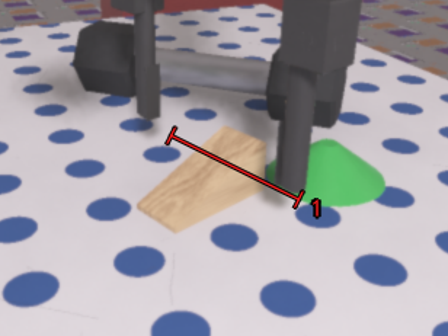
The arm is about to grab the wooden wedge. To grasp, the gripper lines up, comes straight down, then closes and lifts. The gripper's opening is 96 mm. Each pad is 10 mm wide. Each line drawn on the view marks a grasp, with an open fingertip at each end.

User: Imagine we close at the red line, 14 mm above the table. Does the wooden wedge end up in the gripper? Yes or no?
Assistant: Yes
